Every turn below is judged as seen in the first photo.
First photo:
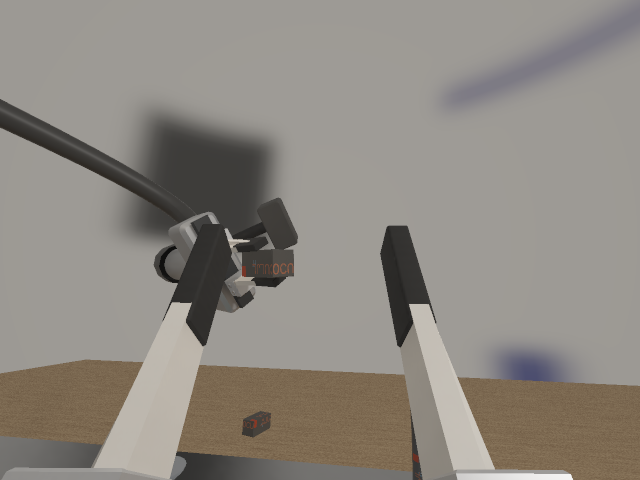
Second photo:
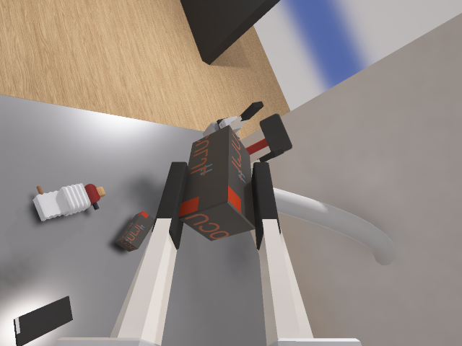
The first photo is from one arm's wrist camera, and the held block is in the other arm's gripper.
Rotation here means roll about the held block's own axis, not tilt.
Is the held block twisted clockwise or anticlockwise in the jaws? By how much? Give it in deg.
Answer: 31° clockwise
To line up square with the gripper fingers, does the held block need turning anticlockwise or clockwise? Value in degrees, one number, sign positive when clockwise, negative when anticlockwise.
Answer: -31
